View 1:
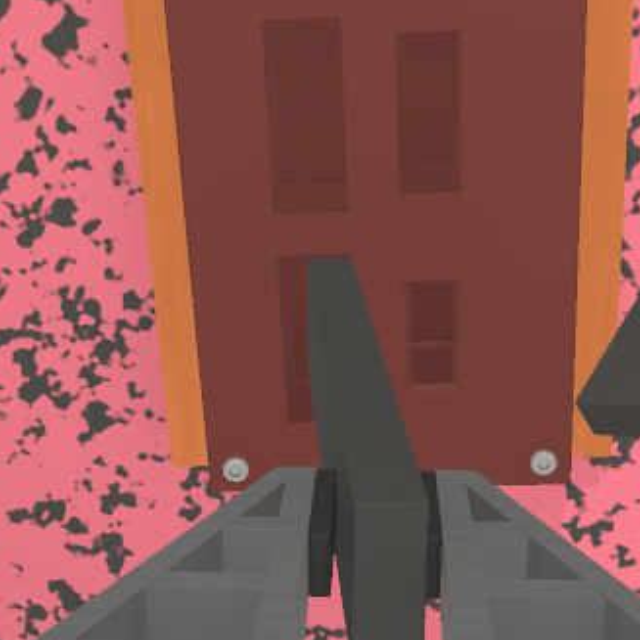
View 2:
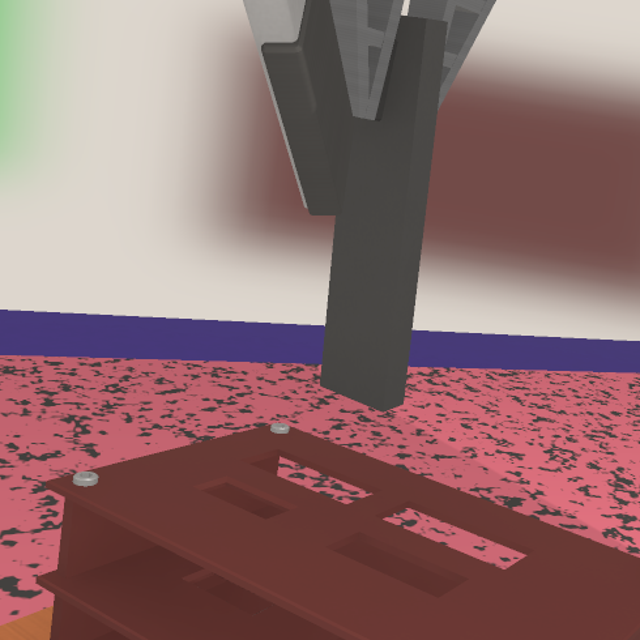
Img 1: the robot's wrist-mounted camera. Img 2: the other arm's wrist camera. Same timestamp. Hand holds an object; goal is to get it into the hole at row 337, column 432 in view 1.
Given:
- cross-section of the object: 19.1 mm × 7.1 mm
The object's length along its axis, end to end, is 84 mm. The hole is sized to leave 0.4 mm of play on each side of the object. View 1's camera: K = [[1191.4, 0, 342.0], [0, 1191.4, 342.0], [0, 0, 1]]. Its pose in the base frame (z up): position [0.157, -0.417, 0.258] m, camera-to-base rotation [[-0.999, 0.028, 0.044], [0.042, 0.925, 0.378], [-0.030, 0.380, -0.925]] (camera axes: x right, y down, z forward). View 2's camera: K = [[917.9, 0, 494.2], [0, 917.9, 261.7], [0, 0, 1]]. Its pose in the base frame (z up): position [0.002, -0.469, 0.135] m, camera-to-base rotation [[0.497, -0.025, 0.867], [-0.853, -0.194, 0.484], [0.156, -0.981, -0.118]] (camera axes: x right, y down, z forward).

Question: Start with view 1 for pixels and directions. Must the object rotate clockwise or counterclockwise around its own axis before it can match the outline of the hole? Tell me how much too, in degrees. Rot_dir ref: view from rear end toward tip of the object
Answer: Counterclockwise, 3°

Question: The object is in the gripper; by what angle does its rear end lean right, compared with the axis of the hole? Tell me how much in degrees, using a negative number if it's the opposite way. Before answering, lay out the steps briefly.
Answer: Tip at (329, 315)
50 mm back along its center line: (357, 443)
If it were straight, that would be at (313, 458)
The difference has a component of 44.5 px right
At about 8.03 px/mm, that's 44.5 / 8.03 = 5.5 mm
Its rear end leans asin(5.5 / 50) = 6° that way, so its tip points left
Answer: 6

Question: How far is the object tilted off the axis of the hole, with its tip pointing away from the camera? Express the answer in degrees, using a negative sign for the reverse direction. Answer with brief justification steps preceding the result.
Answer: If it were straight, the object would be seen about 21° from end-on
It's seen about 19° from end-on
Its rear end leans 21 - 19 = 2° toward the camera, so its tip points away from the camera
Answer: 2

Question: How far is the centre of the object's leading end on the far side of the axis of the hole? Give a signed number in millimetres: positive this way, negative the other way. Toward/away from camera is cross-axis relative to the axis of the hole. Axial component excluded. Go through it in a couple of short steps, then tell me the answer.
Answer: View 1: tip at (329, 315), hole at (432, 337)
View 2: tip at (361, 395), hole at (245, 496)
Let g be the gap along the axis, d the offset away from view 1's camera, and s the offset to the right in view 1
s ≈ -17.9 mm
In view 1 it looks -5.4 mm out along the axis: 0.38 g + 0.92 d + 0.1 s = -5.4
In view 2 it looks 23.9 mm out along the axis: 0.92 g + 0.27 d - 0.28 s = 23.9
Solving: g = 24.7 mm, d = -14.1 mm
Answer: -14.1
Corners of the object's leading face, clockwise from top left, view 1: (307, 259), (351, 258), (350, 368), (307, 370)
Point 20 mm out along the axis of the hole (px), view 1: (437, 381)
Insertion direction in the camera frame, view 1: [0.03, -0.38, 0.92]
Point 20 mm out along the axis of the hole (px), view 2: (256, 409)
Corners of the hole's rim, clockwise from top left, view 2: (200, 486), (226, 478), (291, 506), (265, 516)
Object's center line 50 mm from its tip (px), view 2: (383, 179)
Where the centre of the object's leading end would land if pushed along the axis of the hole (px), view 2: (346, 497)
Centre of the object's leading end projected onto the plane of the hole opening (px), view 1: (334, 266)

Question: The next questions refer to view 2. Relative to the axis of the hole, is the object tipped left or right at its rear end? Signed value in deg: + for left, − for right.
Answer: 2

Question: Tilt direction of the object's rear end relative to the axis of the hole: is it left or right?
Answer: Left
